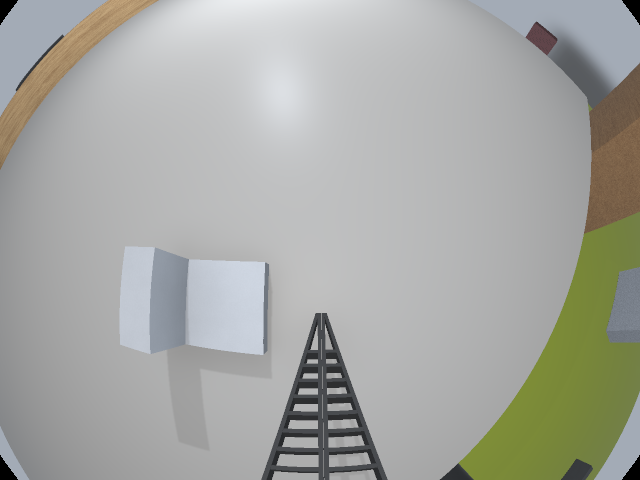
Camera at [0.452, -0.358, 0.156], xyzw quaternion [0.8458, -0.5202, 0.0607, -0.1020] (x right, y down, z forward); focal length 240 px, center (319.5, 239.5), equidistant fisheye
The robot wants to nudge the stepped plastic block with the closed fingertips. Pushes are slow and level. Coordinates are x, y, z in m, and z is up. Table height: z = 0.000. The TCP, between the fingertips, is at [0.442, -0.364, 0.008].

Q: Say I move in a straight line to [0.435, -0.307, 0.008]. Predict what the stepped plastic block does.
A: It slides, and turns counterclockwise by about 10° (seen from above).
